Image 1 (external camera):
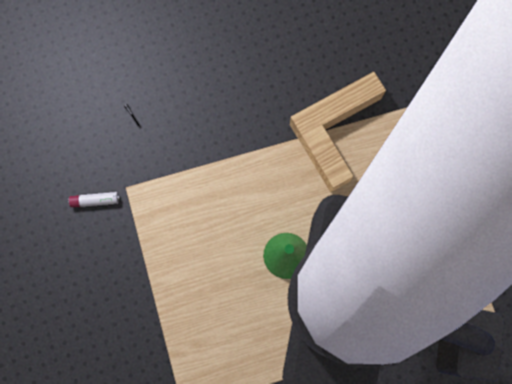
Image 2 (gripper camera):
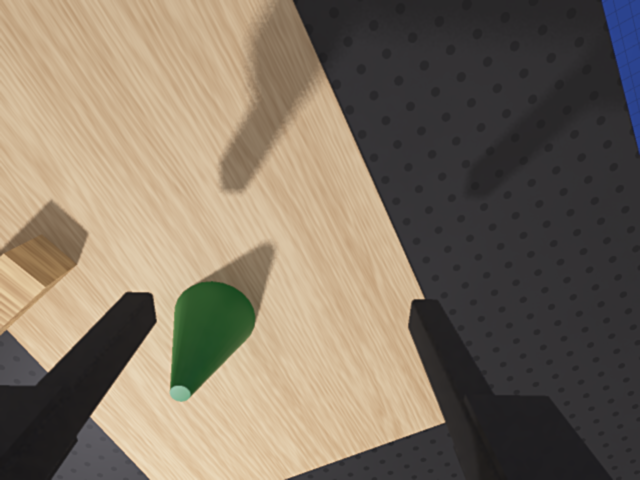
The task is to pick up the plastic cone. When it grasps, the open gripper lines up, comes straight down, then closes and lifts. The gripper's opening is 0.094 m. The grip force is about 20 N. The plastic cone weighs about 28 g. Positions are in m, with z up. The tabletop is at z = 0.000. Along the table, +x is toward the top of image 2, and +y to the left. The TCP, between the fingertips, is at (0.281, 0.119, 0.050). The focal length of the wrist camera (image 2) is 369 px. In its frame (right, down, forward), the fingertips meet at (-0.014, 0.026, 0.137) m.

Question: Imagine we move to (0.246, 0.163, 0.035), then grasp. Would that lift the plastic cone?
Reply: Yes.

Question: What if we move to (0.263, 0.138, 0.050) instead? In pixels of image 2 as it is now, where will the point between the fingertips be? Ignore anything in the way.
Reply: (237, 352)

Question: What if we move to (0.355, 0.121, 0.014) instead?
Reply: (279, 97)

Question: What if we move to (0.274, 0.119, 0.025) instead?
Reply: (288, 294)
